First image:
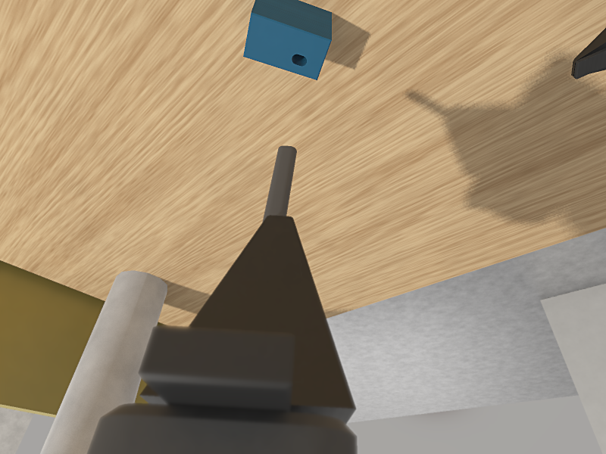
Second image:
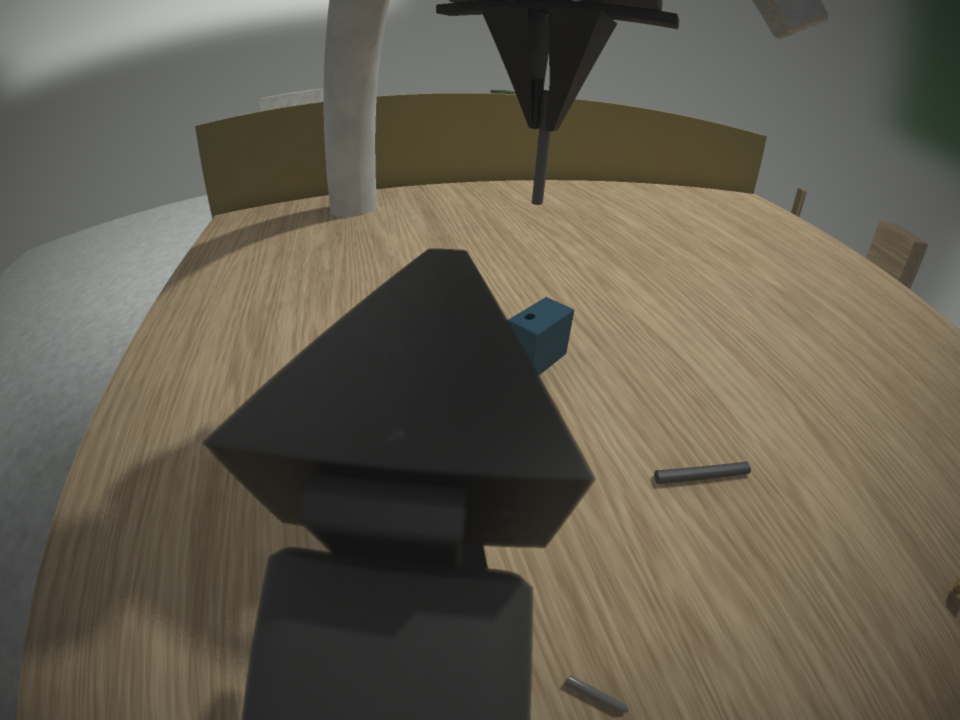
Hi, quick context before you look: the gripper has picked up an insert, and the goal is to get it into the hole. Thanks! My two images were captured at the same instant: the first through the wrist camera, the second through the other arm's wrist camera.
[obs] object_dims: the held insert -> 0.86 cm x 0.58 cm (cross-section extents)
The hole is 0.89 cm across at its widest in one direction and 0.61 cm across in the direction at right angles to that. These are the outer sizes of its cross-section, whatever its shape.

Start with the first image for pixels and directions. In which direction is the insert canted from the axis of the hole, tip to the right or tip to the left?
right

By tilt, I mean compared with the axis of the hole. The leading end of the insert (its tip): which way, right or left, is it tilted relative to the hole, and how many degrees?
Right, 3°

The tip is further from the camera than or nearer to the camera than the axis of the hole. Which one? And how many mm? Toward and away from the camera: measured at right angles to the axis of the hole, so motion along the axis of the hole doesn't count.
further, 3.3 mm

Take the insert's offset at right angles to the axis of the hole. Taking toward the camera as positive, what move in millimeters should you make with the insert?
3.3 mm

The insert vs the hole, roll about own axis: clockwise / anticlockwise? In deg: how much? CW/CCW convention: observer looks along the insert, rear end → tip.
anticlockwise, 15°

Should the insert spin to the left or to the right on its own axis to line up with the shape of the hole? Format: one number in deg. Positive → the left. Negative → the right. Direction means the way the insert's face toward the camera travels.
-15

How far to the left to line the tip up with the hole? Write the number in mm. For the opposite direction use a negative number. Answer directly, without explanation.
-0.7
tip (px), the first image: (287, 150)
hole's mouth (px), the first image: (299, 60)
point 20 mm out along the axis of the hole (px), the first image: (297, 78)
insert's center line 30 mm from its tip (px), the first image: (278, 198)
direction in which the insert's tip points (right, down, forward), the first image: [0.09, -0.77, 0.63]
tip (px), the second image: (537, 203)
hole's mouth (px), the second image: (529, 316)
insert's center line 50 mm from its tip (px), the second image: (545, 119)
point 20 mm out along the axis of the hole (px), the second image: (532, 290)
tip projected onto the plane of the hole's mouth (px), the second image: (526, 314)
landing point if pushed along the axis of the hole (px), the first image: (297, 65)

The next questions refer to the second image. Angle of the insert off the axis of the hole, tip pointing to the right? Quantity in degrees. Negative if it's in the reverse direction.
-1
